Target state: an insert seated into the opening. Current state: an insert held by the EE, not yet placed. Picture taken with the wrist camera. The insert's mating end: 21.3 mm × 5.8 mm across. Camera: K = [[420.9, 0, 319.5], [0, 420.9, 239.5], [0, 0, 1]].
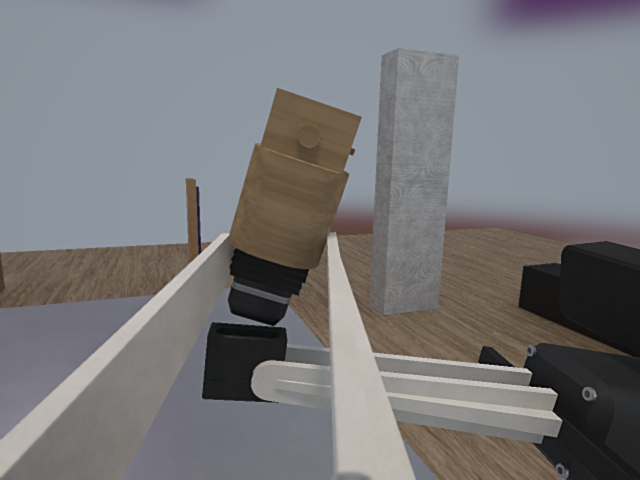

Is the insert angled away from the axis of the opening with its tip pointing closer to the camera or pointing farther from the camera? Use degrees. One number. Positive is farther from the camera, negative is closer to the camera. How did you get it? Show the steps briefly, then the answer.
If it were straight, the insert would be seen about 68° from end-on
It's seen about 64° from end-on
Its tail end leans 68 - 64 = 4° closer to the camera, so its tip points farther from the camera
=> +4
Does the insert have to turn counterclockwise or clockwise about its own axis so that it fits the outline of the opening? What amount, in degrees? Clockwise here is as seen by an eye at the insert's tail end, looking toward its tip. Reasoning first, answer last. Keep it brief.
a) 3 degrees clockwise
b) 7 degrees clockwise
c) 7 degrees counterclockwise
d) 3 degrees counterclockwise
Across its tip, its midline runs from (230, 310) to (275, 324)
Matched to the opening, that would run from (230, 311) to (276, 322)
So it's rolled about 7° clockwise
=> c
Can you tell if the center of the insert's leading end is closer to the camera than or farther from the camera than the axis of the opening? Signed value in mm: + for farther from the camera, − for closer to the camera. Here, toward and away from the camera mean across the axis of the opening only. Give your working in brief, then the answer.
Tip at (253, 317), opening at (248, 330)
Gap along the axis ≈ 3.7 mm
Pushed straight in, it lands at (252, 327)
Its miss has a component of 4.0 px farther from the camera
Scale that way ≈ 1.15 px/mm
Offset = 4.0 / 1.15 = 3.5 mm
=> +3.5
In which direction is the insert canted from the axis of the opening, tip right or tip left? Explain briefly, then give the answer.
Tip at (253, 317)
50 mm back along its center line: (294, 184)
If it were straight, that would be at (268, 177)
The difference has a component of 26.5 px right
At about 3.01 px/mm, that's 26.5 / 3.01 = 8.8 mm
Its tail end leans asin(8.8 / 50) = 10° that way, so its tip points left
=> left
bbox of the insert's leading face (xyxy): [230, 309, 276, 325]
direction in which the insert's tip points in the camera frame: [-0.31, 0.92, 0.23]
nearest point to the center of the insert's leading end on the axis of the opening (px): (249, 320)
